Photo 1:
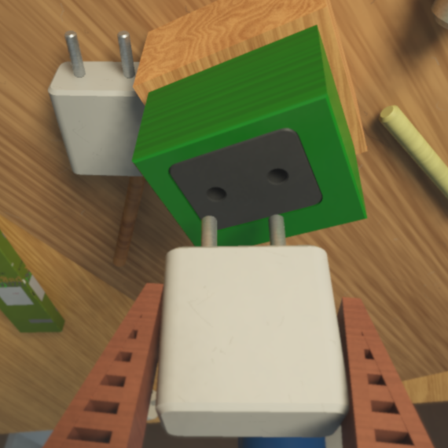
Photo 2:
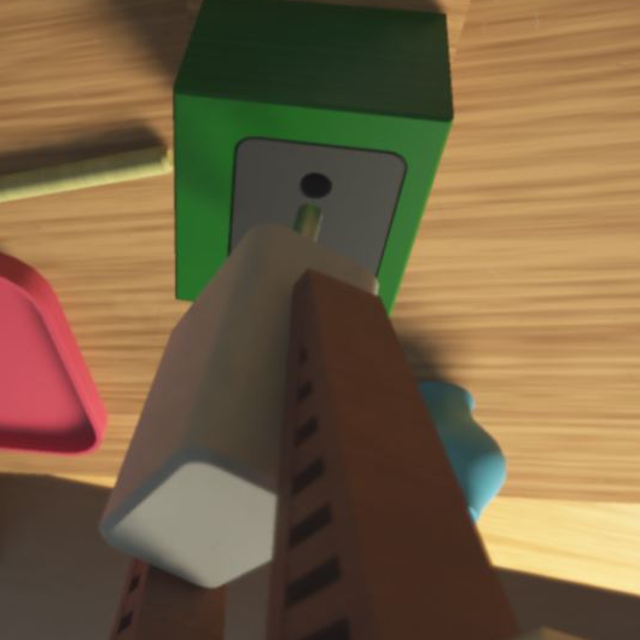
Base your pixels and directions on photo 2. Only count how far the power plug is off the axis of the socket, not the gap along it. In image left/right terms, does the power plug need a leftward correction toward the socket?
No

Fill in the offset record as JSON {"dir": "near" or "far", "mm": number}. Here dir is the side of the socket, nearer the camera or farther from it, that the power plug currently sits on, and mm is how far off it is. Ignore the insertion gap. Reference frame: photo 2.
{"dir": "near", "mm": 2.7}

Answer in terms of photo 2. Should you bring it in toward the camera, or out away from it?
Out away from it

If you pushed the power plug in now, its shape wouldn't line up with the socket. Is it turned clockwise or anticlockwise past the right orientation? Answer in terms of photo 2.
It's turned clockwise past it.

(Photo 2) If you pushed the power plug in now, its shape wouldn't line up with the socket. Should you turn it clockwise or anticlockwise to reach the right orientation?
Turn it anticlockwise.

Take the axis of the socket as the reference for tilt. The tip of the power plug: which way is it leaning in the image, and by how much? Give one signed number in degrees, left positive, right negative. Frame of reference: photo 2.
-5°

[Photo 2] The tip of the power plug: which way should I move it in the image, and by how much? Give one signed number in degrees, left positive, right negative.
5°

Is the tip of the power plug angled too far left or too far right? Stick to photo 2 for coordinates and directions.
Too far right
